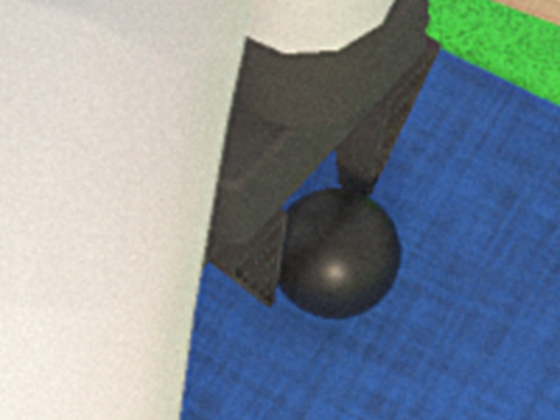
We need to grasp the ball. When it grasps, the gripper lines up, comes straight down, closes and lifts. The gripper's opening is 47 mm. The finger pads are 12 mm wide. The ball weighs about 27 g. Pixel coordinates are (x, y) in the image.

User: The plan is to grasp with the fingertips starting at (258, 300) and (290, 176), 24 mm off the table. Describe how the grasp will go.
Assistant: It slips out as the fingers close.
